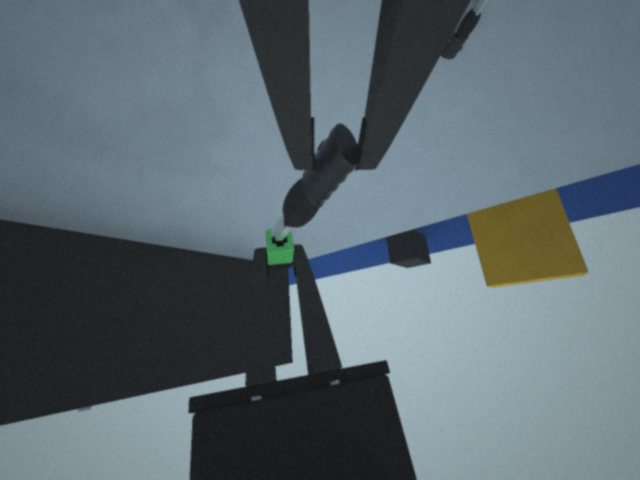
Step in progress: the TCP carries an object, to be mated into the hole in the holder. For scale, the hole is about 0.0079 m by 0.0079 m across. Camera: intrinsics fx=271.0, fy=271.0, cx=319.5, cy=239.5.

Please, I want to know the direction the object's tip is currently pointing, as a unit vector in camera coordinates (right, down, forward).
[-0.47, 0.44, 0.77]
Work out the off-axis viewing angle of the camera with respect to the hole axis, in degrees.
27.2
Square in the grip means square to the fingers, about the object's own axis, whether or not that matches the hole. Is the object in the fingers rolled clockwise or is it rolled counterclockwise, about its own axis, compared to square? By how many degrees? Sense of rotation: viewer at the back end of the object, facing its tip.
9.3° counterclockwise
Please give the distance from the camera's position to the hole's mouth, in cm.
14.8 cm
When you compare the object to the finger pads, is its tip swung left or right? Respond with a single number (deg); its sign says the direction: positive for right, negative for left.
-27.2
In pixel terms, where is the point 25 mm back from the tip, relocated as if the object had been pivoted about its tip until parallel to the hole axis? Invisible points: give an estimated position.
(278, 207)
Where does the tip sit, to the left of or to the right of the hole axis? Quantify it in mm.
1 mm left
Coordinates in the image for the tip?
(278, 234)
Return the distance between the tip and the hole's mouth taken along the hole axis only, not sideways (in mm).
8
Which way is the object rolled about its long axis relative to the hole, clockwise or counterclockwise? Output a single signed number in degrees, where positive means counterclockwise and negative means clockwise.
-0.4
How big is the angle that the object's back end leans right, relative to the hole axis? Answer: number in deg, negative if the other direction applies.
19.9
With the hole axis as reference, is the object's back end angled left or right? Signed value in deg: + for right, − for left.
19.9
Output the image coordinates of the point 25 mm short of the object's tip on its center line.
(297, 208)
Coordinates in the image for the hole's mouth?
(279, 239)
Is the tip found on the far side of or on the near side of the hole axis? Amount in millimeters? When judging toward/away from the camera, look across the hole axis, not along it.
1 mm to the near side
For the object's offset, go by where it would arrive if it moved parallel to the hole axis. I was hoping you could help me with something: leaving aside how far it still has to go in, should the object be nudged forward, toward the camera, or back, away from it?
back
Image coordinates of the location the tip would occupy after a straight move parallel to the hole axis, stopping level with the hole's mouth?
(278, 241)
